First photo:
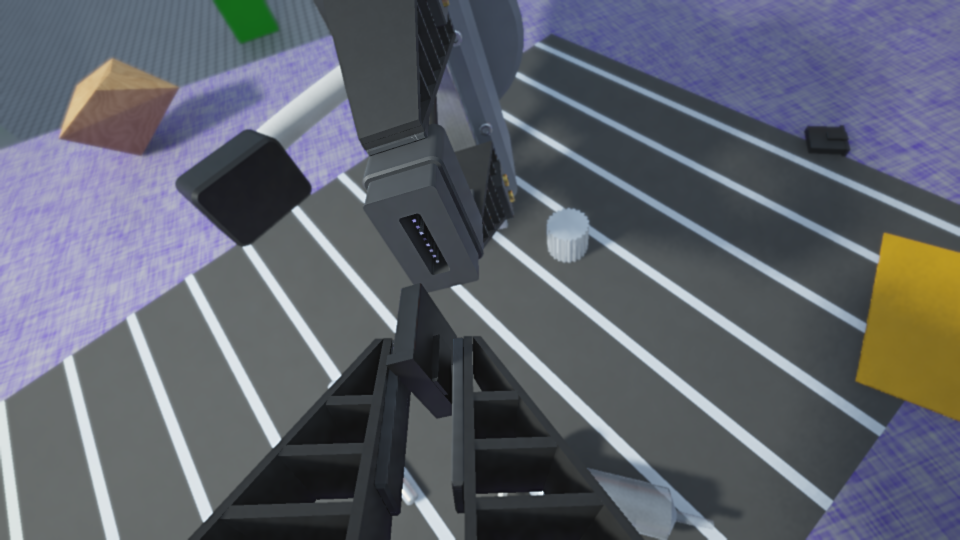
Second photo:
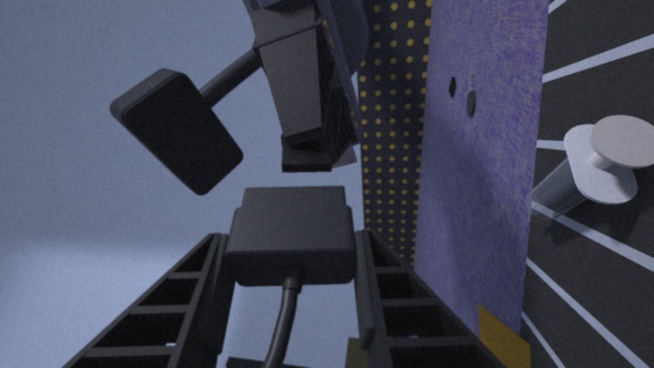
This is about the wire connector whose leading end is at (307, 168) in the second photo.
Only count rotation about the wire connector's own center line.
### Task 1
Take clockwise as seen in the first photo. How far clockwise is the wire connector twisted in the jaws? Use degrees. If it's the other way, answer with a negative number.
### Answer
-20
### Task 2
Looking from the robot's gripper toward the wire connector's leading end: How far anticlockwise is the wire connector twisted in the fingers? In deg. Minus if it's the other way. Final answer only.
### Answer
20
